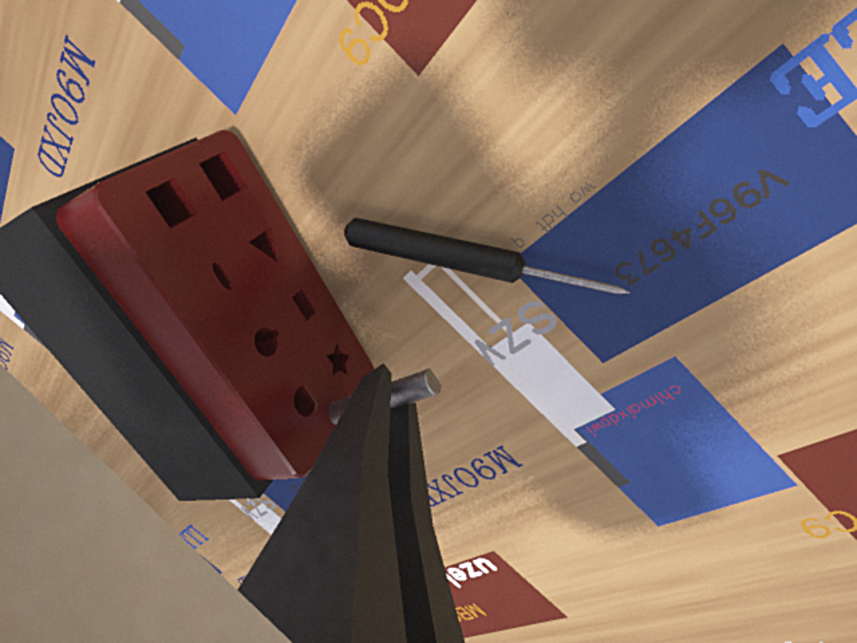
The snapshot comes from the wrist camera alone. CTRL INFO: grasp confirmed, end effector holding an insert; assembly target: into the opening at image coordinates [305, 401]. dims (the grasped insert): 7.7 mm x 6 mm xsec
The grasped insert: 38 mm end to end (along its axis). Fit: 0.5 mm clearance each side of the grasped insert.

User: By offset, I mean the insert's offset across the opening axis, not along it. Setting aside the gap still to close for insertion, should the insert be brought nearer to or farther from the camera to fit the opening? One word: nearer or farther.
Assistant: nearer

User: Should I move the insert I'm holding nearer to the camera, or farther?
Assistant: I should move it nearer.

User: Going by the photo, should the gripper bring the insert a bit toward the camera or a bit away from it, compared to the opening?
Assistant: A bit toward the camera, 11.6 mm.

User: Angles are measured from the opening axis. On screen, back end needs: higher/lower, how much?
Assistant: Lower, 8°

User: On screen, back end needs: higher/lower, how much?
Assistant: Lower, 8°

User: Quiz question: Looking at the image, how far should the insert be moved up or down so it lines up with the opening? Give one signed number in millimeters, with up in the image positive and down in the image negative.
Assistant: +5.1 mm

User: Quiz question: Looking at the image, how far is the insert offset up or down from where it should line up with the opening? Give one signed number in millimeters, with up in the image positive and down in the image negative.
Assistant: -5.1 mm

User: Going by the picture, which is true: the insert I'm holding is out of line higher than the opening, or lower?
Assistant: lower
